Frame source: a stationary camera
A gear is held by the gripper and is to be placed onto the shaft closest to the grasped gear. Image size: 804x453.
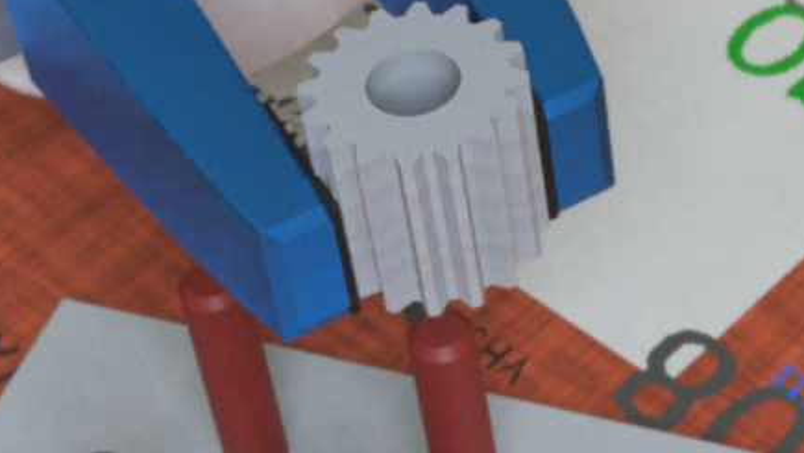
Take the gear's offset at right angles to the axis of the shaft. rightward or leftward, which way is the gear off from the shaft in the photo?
rightward
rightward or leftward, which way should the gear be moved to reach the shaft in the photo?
leftward
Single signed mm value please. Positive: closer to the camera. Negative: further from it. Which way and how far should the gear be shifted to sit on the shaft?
-5.6
